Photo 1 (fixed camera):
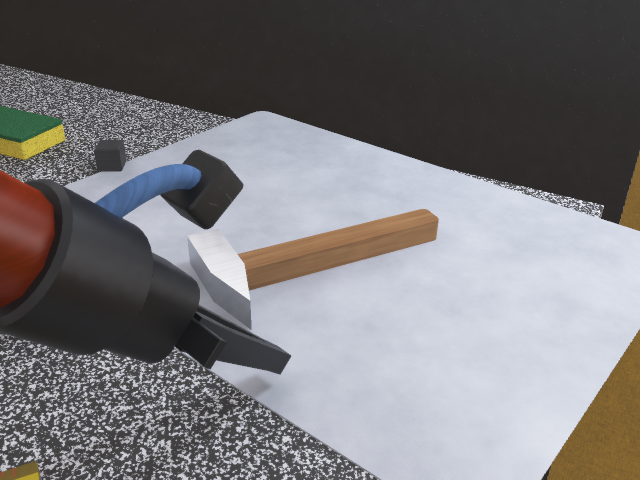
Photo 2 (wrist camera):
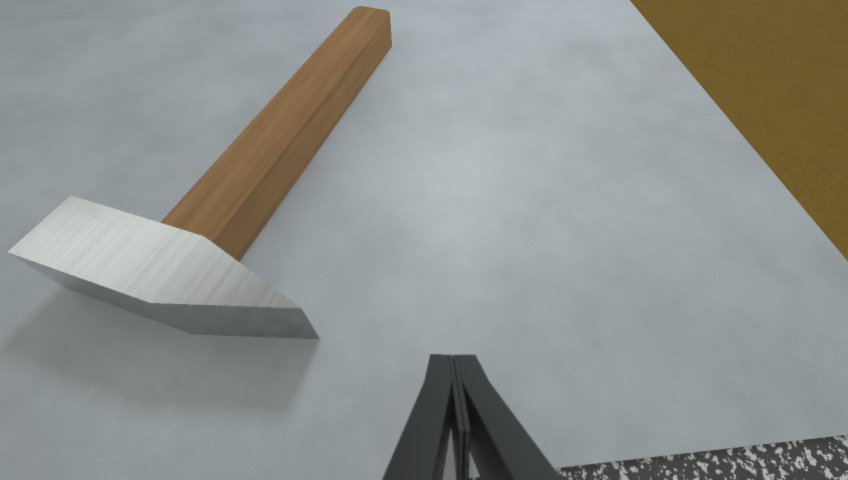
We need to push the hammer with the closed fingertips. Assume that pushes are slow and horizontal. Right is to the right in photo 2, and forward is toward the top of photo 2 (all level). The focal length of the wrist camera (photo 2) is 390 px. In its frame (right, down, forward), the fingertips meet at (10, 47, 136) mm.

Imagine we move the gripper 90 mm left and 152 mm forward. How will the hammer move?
It slides, and turns counterclockwise by about 20° (seen from above).

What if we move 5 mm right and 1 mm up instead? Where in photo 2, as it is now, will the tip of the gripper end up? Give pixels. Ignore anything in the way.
(467, 374)
